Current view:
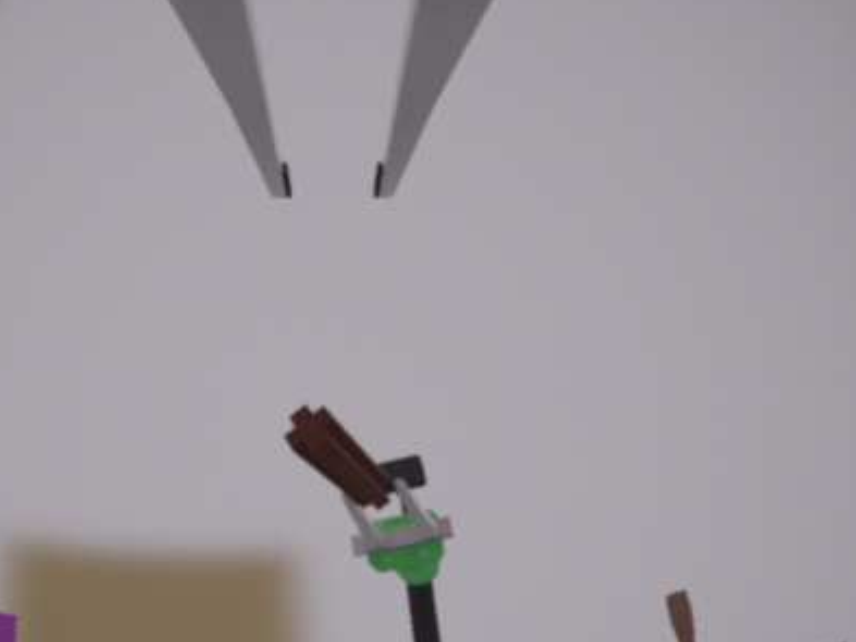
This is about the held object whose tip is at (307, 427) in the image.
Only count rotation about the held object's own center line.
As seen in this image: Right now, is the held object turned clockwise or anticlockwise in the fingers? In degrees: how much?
Anticlockwise, 24°
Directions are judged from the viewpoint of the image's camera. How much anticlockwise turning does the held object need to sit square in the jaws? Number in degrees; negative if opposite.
-24
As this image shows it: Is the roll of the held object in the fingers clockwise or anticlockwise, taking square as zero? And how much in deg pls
Anticlockwise, 24°
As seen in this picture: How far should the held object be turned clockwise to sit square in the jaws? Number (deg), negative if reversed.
24
